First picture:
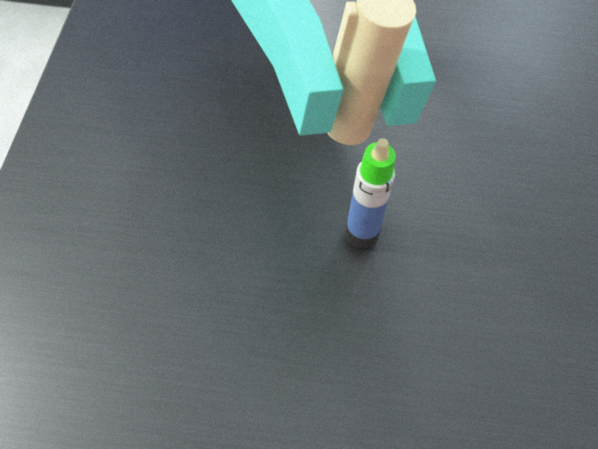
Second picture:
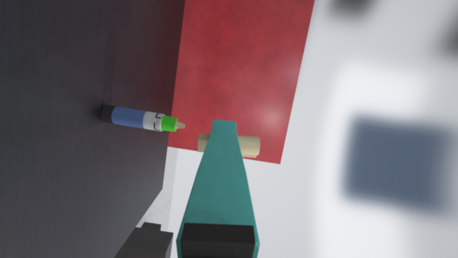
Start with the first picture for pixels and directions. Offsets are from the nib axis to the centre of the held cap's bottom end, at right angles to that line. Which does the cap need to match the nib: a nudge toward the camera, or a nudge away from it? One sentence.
It needs a nudge away from the camera.

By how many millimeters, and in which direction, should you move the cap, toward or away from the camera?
5.8 mm away from the camera

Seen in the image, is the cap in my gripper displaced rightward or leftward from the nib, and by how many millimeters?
Leftward, 12.2 mm

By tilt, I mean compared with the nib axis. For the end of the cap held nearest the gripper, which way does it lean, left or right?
right
